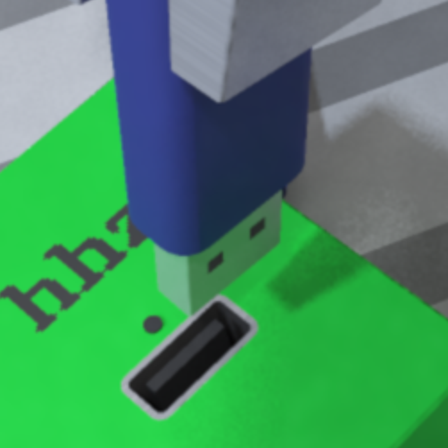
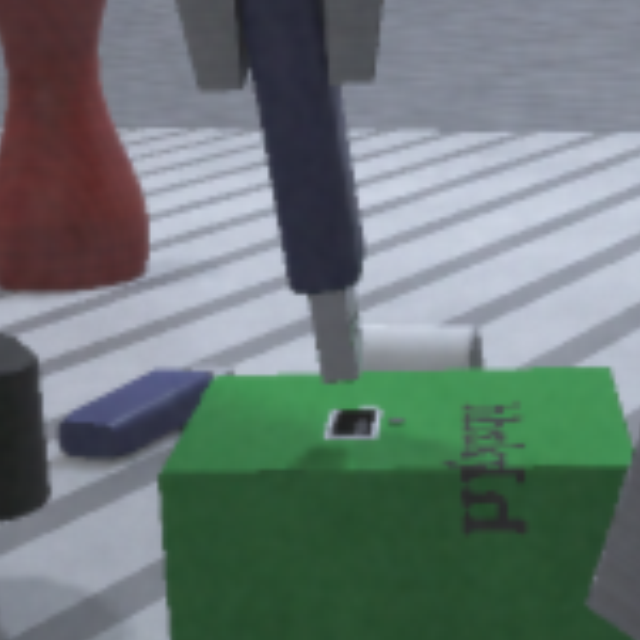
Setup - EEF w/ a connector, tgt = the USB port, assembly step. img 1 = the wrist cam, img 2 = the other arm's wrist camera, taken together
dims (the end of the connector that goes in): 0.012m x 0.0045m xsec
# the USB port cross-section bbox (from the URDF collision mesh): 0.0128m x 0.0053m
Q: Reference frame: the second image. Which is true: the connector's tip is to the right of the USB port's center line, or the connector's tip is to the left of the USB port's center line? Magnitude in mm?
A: 1 mm left

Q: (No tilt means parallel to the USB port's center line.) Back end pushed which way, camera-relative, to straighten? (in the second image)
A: Away from the camera.

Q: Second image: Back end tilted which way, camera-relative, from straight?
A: Toward the camera.

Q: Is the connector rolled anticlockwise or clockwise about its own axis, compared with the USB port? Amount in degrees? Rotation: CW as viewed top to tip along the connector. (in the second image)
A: 0°

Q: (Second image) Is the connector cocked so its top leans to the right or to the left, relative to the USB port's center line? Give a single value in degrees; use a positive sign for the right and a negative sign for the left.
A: -7

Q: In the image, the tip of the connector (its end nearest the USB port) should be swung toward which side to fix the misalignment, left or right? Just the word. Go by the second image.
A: left

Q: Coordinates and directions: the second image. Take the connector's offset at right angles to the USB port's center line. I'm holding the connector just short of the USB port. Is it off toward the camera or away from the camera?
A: It's off toward the camera.
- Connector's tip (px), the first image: (219, 266)
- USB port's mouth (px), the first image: (190, 356)
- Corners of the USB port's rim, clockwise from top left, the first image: (125, 384), (217, 298), (254, 327), (161, 416)
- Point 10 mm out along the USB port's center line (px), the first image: (169, 302)
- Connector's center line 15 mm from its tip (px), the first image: (217, 166)
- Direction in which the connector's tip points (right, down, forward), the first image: [-0.02, 0.56, 0.83]
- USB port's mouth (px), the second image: (353, 423)
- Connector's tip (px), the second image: (343, 364)
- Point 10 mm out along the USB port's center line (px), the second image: (350, 347)
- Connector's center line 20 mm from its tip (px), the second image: (318, 207)
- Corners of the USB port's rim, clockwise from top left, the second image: (336, 410), (377, 409), (371, 437), (328, 438)
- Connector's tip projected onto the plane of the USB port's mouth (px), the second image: (346, 437)
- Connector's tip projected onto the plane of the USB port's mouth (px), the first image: (236, 317)
